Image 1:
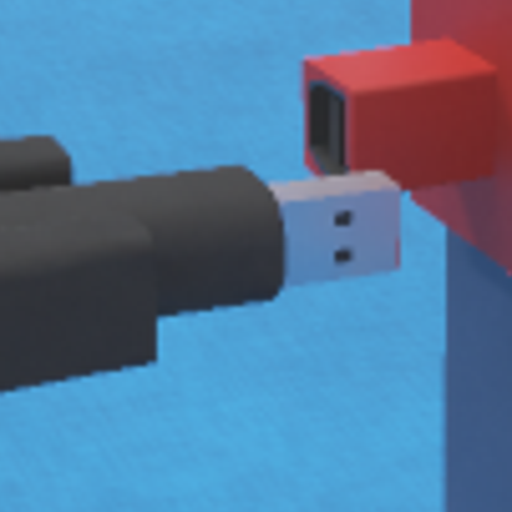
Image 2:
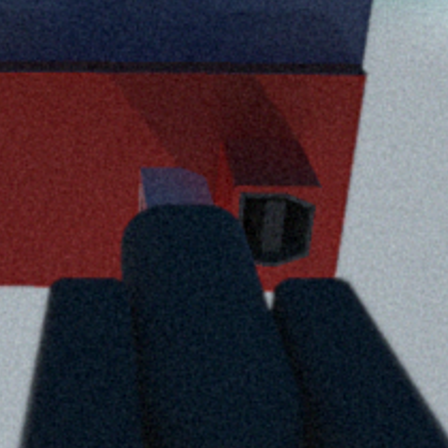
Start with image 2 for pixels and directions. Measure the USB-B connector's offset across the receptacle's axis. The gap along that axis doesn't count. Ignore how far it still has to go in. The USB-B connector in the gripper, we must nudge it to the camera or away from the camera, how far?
Away from the camera, 7.2 mm.
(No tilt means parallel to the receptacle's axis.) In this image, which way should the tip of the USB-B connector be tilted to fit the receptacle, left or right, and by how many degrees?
Right, 2 degrees
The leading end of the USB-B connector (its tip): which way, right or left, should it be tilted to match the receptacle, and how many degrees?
Right, 2°
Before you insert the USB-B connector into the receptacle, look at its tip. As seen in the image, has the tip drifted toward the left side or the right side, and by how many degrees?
The left side, 2 degrees
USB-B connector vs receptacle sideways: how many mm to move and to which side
10.5 mm, right
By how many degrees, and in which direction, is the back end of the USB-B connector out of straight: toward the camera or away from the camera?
2°, away from the camera
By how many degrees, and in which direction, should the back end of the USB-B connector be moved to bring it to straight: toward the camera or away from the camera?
2°, toward the camera
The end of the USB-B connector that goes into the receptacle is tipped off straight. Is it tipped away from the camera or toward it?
toward
